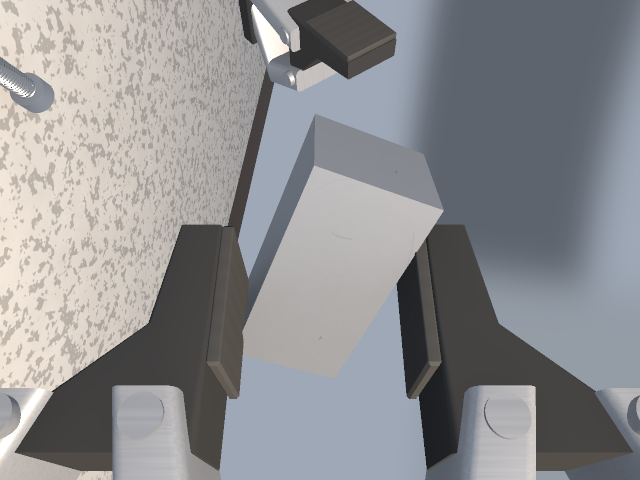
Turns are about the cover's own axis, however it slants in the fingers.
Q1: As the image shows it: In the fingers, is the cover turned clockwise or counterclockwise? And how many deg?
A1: clockwise, 21°
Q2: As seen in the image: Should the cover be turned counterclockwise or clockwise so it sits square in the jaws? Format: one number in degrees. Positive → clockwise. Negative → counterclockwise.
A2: -21
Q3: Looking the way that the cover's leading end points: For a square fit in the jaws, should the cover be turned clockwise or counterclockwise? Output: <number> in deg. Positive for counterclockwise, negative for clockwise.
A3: 21
